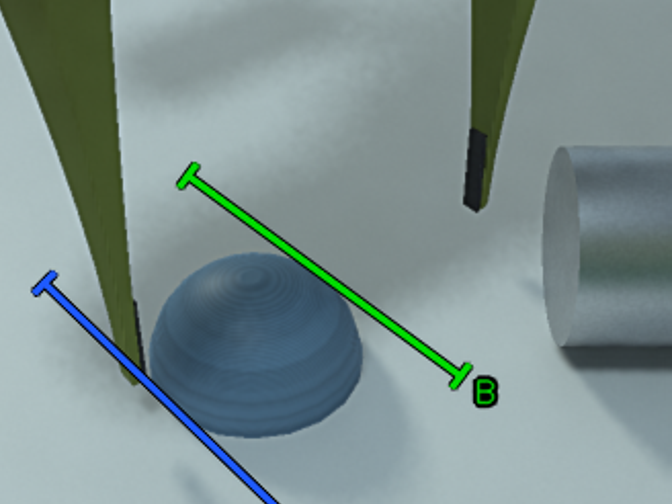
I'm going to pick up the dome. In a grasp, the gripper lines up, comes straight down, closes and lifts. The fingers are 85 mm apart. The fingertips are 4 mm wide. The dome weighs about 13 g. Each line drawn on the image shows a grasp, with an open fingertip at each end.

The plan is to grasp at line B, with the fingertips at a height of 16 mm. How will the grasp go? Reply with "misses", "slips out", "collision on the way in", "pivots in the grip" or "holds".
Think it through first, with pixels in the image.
Open fingertips: [187, 175] and [460, 376]
Way in: clear.
The fingers overlap it by 1 mm from their tips.
They meet a corner or a slope.
That's too steep for friction to hold.
Answer: slips out
